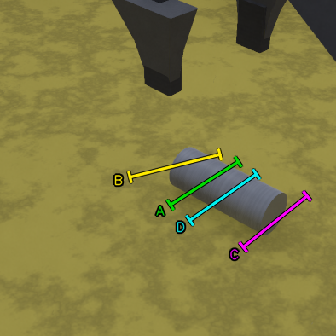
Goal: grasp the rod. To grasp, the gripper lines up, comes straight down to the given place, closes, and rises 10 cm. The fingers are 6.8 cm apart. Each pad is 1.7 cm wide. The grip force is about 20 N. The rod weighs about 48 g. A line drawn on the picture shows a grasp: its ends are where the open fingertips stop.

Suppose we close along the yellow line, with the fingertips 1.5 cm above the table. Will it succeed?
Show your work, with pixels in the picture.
Open fingertips: [130, 177] and [219, 154]
Way in: clear.
The fingers overlap it by 1.5 cm from their tips.
They meet a corner or a slope.
That's too steep for friction to hold.
Answer: No
